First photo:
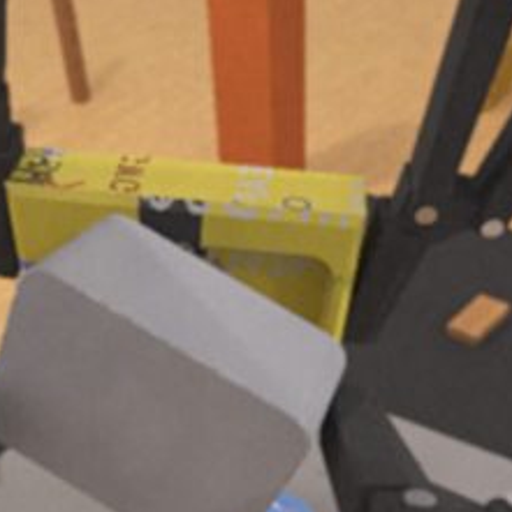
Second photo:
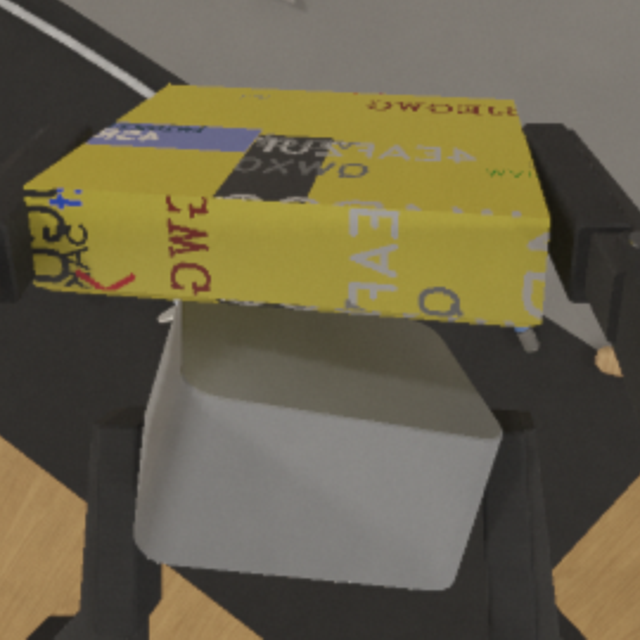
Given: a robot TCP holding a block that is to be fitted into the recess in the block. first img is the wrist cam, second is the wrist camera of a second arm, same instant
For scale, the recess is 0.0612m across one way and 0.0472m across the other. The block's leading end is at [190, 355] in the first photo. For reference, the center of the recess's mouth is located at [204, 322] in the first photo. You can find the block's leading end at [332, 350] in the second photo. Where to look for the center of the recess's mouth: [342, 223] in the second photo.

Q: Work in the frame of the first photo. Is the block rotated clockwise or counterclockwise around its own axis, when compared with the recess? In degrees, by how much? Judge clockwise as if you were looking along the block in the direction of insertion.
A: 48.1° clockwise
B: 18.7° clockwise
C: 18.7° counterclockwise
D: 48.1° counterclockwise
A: B
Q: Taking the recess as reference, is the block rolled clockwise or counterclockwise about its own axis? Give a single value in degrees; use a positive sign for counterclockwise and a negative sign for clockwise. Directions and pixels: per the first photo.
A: -18.7
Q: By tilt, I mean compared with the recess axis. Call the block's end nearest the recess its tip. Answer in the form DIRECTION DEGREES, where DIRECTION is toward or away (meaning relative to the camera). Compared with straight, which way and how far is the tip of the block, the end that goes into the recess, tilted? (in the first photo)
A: away 9.3
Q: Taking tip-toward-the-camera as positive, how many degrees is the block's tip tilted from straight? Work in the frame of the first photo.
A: -9.3 degrees
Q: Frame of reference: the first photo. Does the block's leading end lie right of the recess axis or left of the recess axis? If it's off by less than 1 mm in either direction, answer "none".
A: Left
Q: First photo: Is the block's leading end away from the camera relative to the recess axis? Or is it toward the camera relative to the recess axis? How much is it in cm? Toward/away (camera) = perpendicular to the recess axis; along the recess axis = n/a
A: Toward, 0.94 cm
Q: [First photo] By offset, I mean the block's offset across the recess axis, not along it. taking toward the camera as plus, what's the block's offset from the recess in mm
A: +9.4 mm
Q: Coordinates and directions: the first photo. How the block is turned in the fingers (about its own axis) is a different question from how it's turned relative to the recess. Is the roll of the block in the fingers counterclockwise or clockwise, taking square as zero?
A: Clockwise
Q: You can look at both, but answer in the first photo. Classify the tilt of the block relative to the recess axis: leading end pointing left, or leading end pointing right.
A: Right
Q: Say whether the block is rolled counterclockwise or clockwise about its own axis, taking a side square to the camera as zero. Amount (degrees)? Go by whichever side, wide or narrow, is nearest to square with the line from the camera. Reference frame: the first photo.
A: Counterclockwise, 9.6°
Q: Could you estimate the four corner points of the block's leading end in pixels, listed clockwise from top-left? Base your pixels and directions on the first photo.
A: [105, 203], [357, 350], [263, 487], [51, 359]
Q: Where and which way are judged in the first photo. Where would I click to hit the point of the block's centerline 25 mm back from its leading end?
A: [140, 417]
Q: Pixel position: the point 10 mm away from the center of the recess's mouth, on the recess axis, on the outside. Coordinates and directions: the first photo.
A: [199, 348]
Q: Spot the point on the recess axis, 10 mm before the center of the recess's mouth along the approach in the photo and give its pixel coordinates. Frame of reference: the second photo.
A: [342, 268]
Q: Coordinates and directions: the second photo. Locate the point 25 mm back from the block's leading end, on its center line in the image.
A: [295, 467]
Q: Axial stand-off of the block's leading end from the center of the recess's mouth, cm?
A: 2.26 cm
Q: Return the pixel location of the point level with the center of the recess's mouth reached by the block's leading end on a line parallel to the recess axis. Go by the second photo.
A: [332, 245]
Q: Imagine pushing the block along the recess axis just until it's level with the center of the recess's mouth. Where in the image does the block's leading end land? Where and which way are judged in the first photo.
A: [202, 292]
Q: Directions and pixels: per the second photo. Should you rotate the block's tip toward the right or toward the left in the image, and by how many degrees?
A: Toward the left, 16.4°
